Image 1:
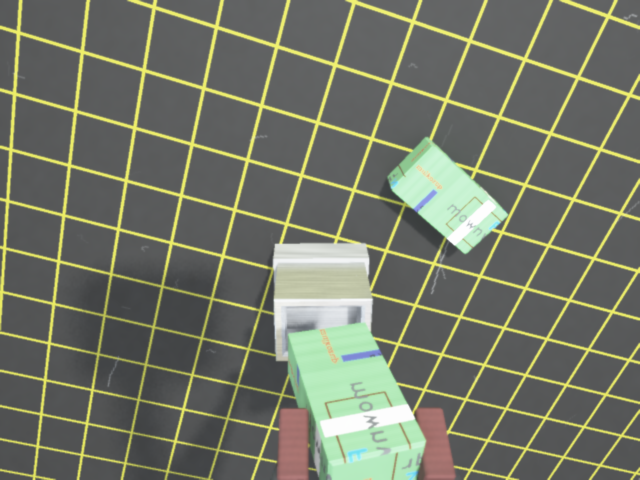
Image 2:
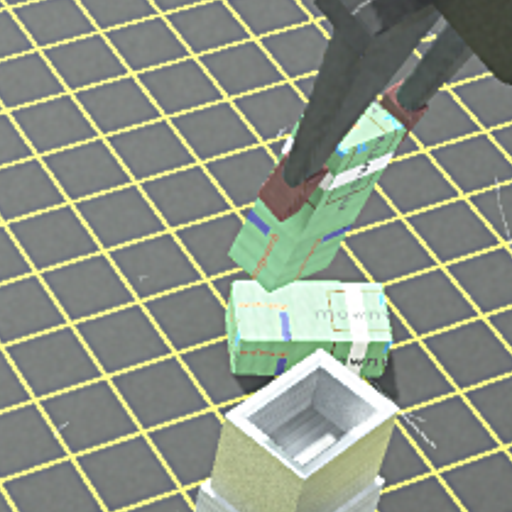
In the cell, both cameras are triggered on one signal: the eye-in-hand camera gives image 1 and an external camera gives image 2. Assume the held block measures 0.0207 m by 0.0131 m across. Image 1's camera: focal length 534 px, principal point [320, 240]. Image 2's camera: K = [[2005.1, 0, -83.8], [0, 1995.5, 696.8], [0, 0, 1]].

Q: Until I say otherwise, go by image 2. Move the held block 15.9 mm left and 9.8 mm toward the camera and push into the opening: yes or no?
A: No. That move goes the wrong way. Tilt the held block's back end 13° left and 8° toward the camera, pivoting on its tip. Shift the held block 15.9 mm right and 9.8 mm toward the camera. Then slide it straight in.
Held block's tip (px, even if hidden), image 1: [325, 345]
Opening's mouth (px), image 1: [323, 331]
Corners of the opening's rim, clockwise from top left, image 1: [284, 309], [362, 308], [360, 352], [285, 353]
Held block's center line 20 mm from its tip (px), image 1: [348, 402]
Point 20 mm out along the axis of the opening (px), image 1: [324, 369]
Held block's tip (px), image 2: [277, 263]
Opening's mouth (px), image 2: [312, 411]
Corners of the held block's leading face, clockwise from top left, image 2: [231, 258], [286, 234], [322, 267], [267, 292]
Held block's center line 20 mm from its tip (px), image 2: [315, 192]
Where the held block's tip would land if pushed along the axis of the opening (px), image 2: [252, 365]
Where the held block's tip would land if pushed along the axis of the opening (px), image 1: [322, 283]
